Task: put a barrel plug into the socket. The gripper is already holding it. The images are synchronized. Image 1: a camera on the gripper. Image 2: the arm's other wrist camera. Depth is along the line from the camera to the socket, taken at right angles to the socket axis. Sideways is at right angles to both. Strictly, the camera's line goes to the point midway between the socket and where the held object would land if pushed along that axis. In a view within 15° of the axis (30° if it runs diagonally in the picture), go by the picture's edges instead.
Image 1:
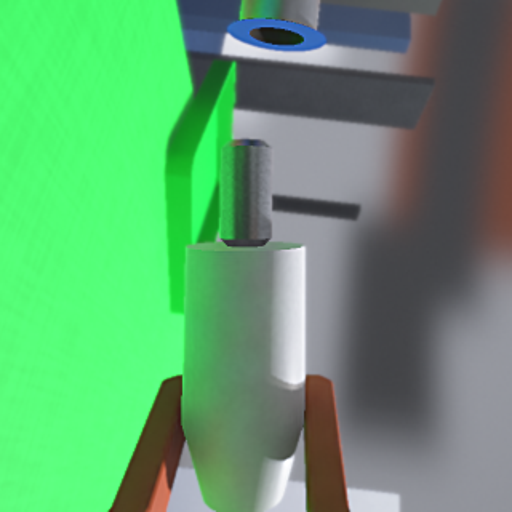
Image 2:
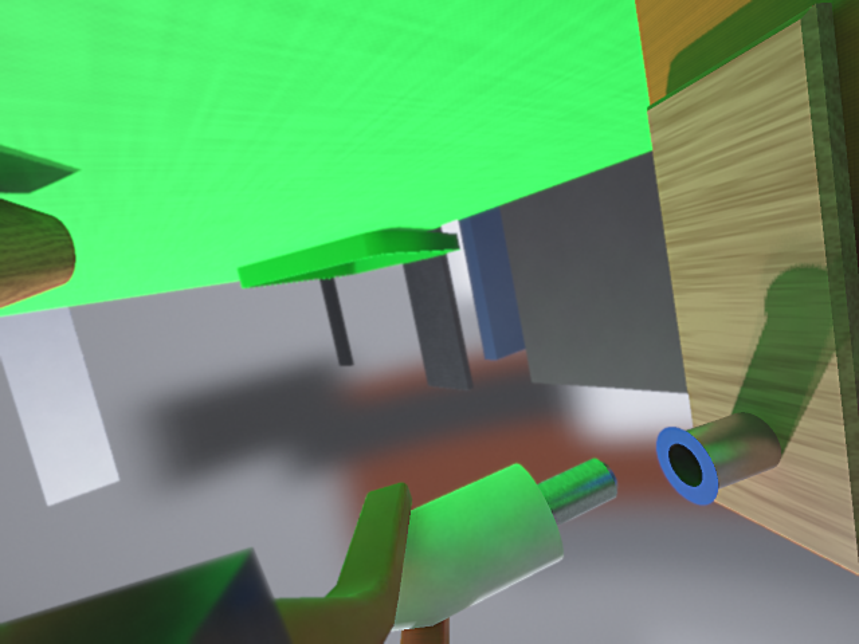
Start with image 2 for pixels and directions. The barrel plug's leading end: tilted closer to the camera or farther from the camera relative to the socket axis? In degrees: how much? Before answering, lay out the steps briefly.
Leading end at (608, 475)
20 mm back along its center line: (472, 540)
If it were straight, that would be at (468, 524)
The difference has a component of 1.9 px farther from the camera
At about 1.41 px/mm, that's 1.9 / 1.41 = 1.3 mm
Its back end leans asin(1.3 / 20) = 4° that way, so its leading end points closer to the camera
Answer: 4° closer
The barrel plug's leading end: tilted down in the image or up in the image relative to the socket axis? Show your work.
Leading end at (608, 475)
20 mm back along its center line: (472, 540)
If it were straight, that would be at (468, 524)
The difference has a component of 16.7 px down in the image
At about 8.93 px/mm, that's 16.7 / 8.93 = 1.9 mm
Its back end leans asin(1.9 / 20) = 5° that way, so its leading end points up in the image
Answer: up
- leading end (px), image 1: (246, 140)
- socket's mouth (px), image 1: (276, 36)
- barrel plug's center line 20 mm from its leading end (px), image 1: (244, 335)
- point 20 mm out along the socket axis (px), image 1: (253, 221)
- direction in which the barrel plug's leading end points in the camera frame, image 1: [0.00, -0.99, 0.12]
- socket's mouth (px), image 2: (685, 464)
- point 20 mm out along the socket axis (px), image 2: (557, 510)
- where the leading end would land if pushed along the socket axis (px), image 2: (679, 450)
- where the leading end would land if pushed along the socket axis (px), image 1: (260, 36)
